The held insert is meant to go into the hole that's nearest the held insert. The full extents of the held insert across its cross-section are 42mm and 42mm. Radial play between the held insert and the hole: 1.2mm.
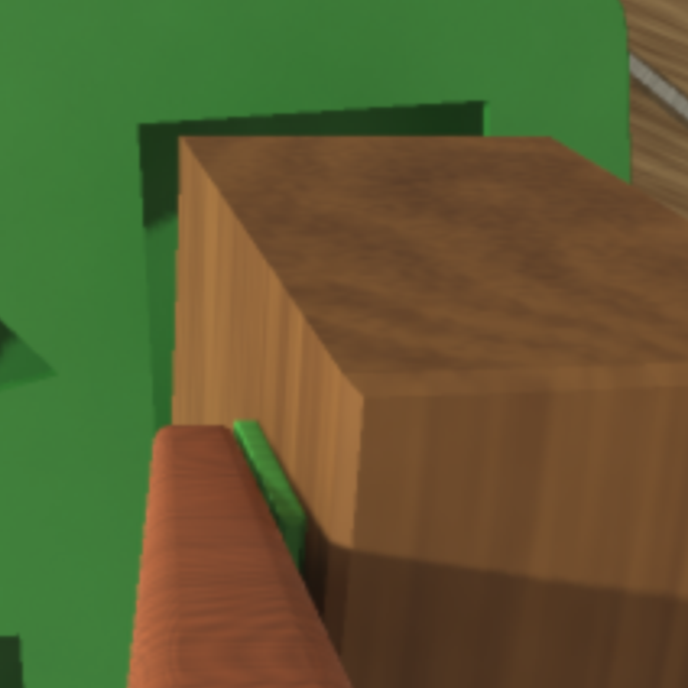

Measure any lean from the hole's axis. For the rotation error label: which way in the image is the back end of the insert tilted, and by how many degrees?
Right, 2°
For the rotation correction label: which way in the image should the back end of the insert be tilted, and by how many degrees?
Left, 2°
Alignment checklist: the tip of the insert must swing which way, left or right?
right
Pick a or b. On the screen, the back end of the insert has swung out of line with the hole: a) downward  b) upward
a
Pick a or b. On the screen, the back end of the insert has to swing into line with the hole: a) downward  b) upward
b
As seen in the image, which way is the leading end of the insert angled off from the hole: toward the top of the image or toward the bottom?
top
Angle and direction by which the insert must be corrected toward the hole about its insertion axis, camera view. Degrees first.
4° counterclockwise
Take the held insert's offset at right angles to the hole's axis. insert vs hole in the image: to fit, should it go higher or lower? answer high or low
low
